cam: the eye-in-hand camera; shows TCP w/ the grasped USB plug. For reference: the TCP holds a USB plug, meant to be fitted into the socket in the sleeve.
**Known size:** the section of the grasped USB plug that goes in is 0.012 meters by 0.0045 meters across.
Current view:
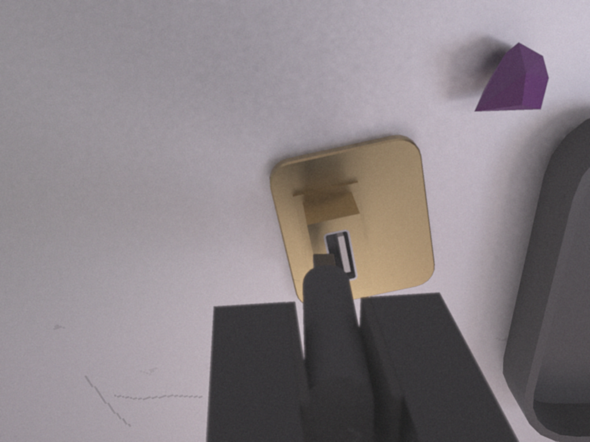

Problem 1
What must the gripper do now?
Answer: Tilt the USB plug's tail end 2° right and 6° to the far side, pivoting on its tip. Roll it 11° counterclockwise, as seen from its tail end. Shift the USB plug 5.0 mm right. Then guide it straight in.

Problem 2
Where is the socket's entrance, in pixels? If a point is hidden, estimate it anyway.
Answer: (340, 257)

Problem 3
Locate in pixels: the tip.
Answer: (323, 278)

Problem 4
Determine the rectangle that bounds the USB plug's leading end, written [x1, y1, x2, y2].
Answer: [312, 253, 333, 303]

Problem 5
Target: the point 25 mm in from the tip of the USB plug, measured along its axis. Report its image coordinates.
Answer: (329, 336)

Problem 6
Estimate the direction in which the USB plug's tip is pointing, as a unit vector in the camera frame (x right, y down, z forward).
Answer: [0.00, -0.33, 0.94]

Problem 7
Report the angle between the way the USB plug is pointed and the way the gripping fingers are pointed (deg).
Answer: 9

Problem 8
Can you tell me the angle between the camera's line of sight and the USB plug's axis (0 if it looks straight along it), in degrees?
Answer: 25

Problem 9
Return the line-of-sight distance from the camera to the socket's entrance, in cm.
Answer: 14.1 cm

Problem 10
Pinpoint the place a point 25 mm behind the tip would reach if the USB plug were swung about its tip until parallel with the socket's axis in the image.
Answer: (338, 348)

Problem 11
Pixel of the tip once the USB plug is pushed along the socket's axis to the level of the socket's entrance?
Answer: (319, 260)

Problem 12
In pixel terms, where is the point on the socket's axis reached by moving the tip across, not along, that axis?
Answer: (345, 274)

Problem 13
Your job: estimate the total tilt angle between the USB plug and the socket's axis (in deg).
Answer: 7
